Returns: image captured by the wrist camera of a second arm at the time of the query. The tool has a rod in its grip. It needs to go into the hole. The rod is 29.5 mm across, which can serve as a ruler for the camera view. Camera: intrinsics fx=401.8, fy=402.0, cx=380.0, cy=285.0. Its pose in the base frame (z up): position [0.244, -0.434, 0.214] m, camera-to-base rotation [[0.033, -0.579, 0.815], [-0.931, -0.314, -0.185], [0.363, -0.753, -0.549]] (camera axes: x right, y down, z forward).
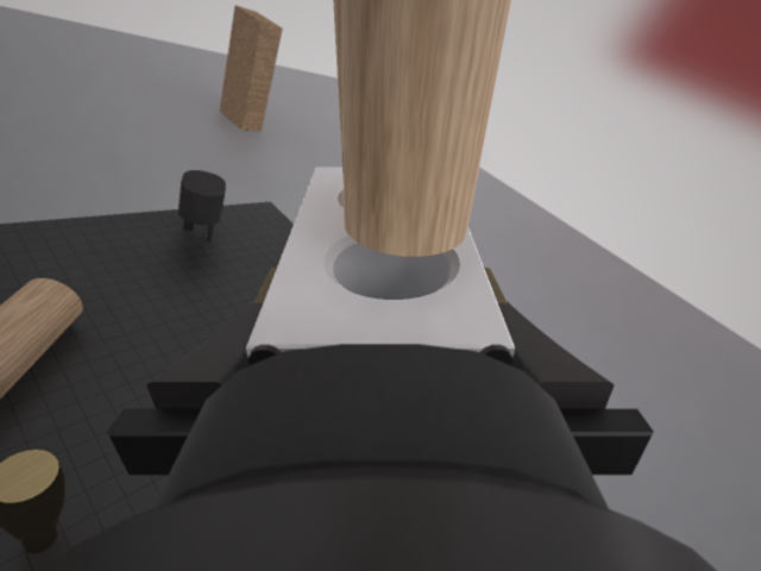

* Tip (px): [405, 224]
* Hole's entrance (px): [391, 258]
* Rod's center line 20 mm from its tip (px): [412, 139]
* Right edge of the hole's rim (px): [451, 260]
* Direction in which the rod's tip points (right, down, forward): [-0.04, 0.81, 0.58]
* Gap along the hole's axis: 8.4 mm
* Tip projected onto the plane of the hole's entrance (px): [404, 254]
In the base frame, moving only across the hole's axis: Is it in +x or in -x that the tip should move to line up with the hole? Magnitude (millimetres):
2.3 mm -x
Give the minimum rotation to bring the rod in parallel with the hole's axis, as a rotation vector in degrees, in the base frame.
[-3, 0, 0]
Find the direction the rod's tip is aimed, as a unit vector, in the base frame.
[0.00, -0.32, -0.95]
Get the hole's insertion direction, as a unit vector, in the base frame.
[0.00, -0.36, -0.93]
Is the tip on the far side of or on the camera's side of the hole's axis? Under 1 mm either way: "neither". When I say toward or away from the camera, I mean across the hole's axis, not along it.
Far side
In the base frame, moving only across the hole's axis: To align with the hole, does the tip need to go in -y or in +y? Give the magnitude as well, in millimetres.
2.9 mm +y
